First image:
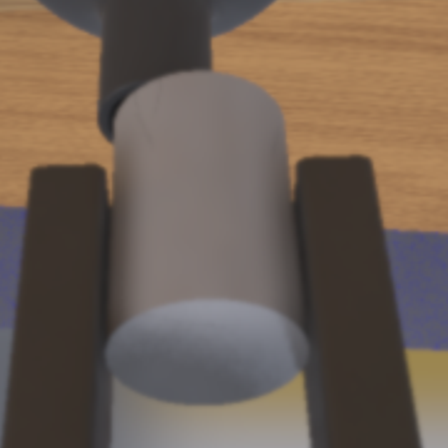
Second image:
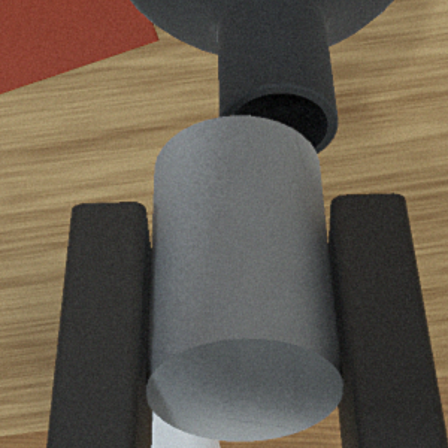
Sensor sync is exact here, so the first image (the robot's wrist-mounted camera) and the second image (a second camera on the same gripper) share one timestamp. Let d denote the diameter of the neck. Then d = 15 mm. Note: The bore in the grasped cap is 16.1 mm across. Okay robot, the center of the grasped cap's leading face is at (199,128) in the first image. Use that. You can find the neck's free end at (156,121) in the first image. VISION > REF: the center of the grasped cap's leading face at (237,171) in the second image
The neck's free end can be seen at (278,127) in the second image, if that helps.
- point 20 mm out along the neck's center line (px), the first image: (155,254)
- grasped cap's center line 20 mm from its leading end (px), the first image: (204,267)
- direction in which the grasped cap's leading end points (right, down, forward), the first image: [-0.02, -0.69, 0.72]
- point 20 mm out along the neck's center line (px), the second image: (288,257)
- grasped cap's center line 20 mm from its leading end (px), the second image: (241,306)
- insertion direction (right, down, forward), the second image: [-0.02, -0.69, 0.72]
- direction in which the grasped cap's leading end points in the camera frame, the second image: [-0.02, -0.69, 0.72]
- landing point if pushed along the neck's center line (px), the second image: (236,146)
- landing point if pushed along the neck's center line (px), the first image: (198,103)
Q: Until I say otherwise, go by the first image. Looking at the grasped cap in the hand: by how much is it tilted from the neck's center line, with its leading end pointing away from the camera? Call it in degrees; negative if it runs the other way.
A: 0
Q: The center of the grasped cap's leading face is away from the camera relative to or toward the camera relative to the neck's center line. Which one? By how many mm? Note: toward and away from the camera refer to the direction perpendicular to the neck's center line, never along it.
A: toward, 3.4 mm
